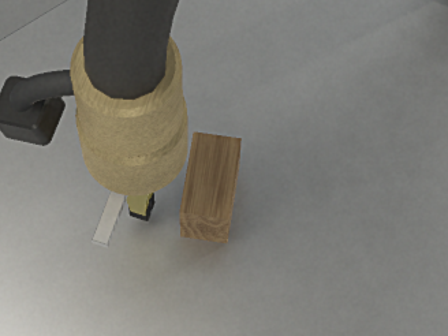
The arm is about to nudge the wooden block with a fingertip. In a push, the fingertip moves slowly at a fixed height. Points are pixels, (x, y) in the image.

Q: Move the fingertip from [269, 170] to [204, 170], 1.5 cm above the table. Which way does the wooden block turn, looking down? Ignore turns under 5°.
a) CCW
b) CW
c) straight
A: a
